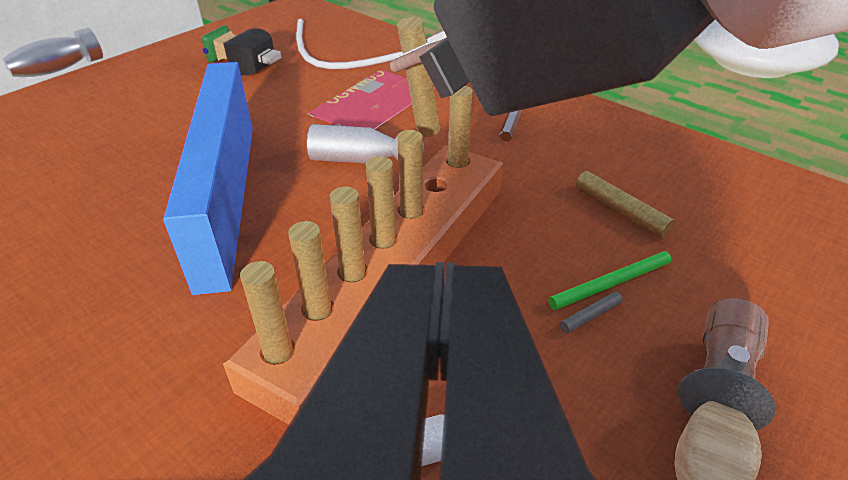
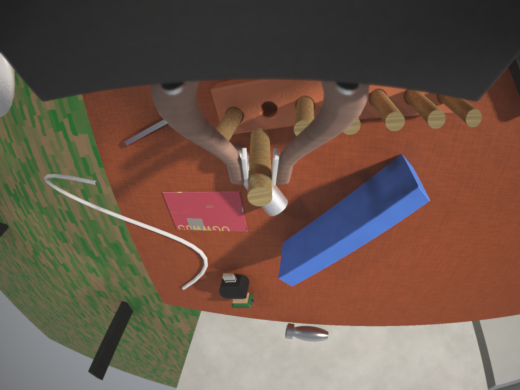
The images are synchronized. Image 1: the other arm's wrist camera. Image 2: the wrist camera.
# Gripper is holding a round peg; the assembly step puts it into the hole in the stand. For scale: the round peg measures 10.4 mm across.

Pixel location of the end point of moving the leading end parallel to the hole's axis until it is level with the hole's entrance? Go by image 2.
[266, 119]

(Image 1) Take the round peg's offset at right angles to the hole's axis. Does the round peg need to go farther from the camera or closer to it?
Closer to the camera, by 5.4 mm.

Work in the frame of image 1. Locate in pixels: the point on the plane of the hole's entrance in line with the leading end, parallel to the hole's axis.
[428, 177]

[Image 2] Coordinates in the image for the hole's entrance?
[268, 110]

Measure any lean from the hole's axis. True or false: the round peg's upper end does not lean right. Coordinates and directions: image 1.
true

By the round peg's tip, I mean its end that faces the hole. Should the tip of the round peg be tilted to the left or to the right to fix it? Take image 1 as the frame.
The tip should be tilted to the left.

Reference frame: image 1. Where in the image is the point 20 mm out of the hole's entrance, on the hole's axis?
[436, 148]

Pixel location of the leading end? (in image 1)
[428, 130]

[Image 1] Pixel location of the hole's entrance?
[435, 184]

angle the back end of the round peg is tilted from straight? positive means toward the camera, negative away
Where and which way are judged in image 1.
+4°

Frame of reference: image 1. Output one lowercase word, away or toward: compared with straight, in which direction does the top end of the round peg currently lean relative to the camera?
toward

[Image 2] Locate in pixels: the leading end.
[260, 136]

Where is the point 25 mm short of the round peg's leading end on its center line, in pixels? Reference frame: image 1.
[420, 82]

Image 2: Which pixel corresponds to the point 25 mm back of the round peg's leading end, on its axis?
[260, 160]

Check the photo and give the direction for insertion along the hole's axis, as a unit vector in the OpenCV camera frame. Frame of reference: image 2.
[0.15, -0.59, 0.79]

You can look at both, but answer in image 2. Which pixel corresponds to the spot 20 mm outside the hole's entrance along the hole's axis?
[264, 121]
